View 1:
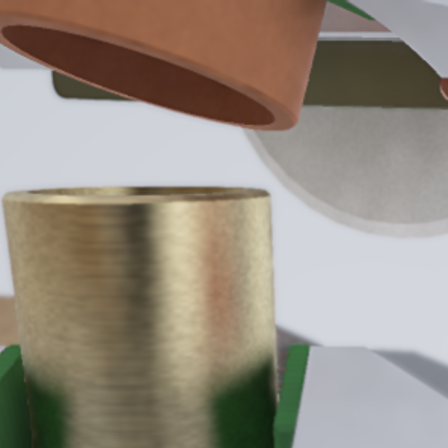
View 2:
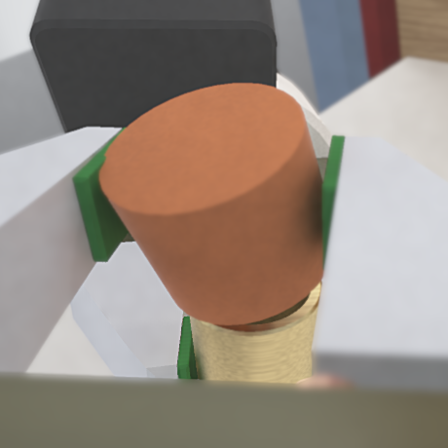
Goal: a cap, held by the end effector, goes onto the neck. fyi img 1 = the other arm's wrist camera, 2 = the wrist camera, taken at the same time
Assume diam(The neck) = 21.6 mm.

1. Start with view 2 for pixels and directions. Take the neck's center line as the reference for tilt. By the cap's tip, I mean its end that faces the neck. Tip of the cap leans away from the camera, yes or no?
Yes
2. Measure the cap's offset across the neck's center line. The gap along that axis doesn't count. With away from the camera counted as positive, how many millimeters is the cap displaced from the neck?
-2.6 mm
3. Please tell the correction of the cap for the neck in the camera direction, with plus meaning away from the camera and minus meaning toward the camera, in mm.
+2.6 mm
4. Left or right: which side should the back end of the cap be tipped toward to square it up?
Right
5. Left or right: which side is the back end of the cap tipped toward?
Left
